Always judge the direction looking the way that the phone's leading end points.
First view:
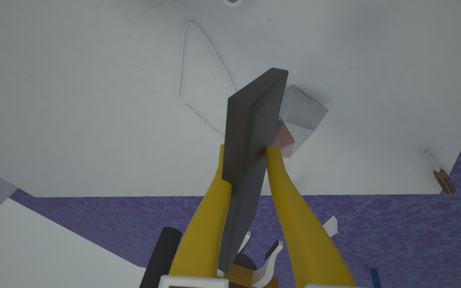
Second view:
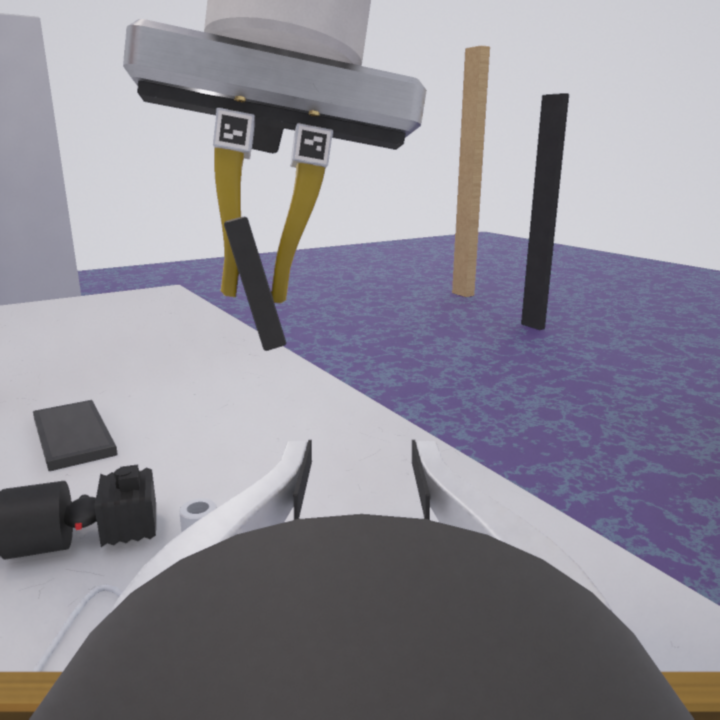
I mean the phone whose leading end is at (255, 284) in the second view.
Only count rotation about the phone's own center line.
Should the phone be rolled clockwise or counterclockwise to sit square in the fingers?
Counterclockwise

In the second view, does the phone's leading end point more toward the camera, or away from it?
Toward

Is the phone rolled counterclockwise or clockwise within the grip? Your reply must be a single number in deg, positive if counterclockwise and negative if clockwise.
-24
